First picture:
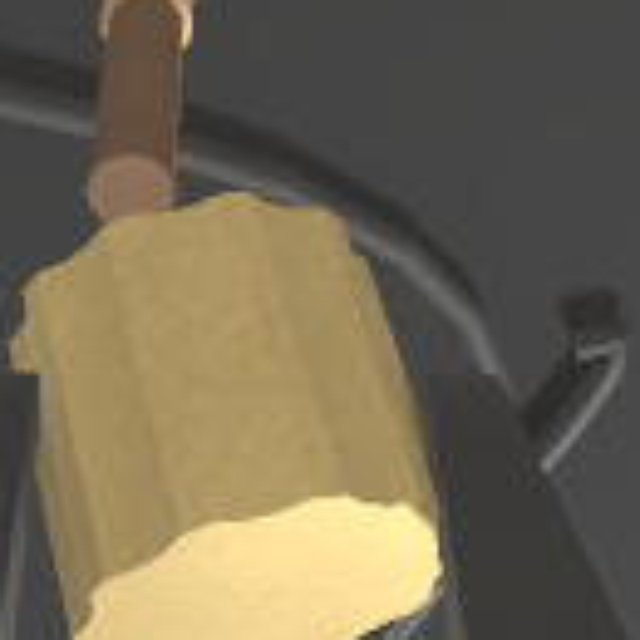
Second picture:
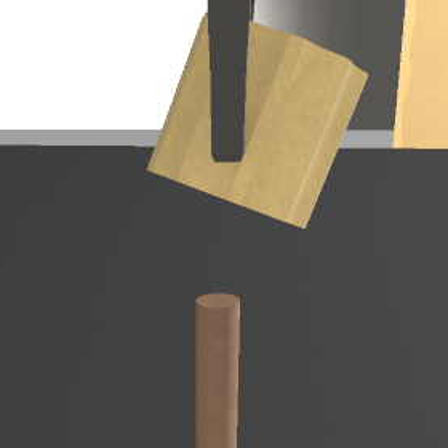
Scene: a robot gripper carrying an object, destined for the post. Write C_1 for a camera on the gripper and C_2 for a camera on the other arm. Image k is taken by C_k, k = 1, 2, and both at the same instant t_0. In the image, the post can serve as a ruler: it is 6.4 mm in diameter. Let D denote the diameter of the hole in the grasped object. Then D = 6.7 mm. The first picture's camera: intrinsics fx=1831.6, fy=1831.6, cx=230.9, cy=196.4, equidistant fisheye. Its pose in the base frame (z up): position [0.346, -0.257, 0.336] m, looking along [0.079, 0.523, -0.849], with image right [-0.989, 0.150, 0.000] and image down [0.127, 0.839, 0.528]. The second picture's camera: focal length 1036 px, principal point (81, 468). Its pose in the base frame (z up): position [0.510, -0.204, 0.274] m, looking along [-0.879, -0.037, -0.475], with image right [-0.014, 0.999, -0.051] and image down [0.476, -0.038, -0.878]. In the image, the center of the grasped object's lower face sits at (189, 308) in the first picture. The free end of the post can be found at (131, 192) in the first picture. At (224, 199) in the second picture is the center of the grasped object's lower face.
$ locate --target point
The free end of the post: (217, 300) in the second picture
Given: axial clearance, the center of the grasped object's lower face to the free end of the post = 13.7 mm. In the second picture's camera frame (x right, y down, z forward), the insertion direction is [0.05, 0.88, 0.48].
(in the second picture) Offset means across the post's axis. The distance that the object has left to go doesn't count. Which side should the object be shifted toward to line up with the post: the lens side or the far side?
the lens side
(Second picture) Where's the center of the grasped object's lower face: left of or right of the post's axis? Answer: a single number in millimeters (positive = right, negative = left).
0.8
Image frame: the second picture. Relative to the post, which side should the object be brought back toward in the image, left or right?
Left
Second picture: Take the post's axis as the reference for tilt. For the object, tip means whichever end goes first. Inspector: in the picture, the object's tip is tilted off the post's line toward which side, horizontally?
Left
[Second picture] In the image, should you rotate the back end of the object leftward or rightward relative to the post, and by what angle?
Leftward, 21°
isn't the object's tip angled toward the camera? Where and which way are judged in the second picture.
yes
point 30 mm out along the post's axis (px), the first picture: (108, 459)
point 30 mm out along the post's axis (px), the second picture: (220, 84)
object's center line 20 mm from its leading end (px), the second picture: (279, 58)
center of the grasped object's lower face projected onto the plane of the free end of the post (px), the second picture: (223, 290)
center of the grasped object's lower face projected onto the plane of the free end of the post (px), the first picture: (193, 199)
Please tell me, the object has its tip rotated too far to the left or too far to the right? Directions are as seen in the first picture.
Too far to the left.
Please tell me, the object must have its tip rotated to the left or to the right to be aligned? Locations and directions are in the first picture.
To the right.
